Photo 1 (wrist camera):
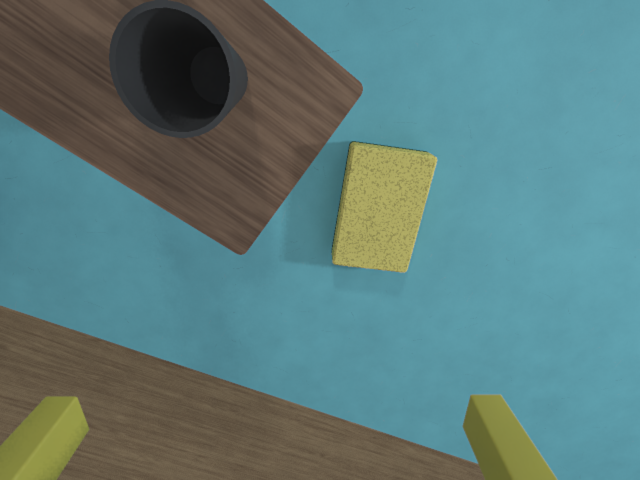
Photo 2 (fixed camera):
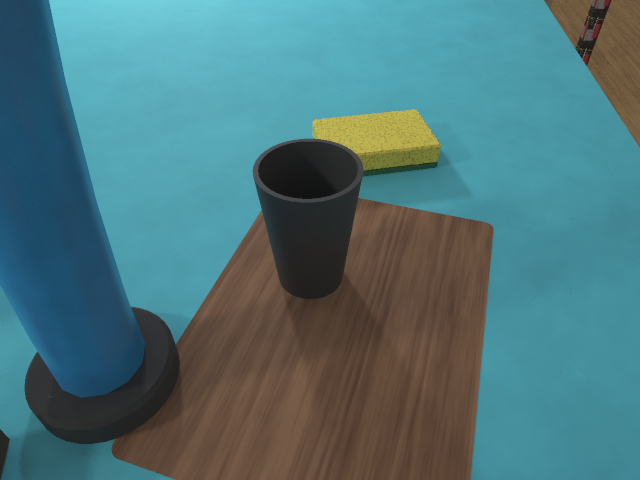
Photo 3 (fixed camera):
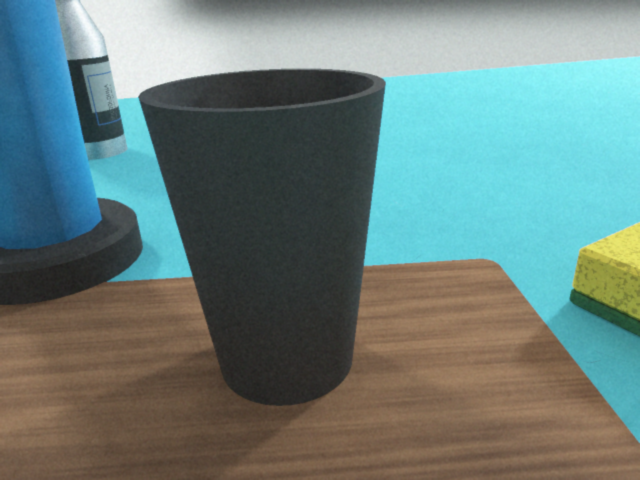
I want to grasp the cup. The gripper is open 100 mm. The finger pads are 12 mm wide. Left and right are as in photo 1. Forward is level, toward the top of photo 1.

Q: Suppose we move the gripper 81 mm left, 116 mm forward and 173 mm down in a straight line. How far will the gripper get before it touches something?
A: All the way
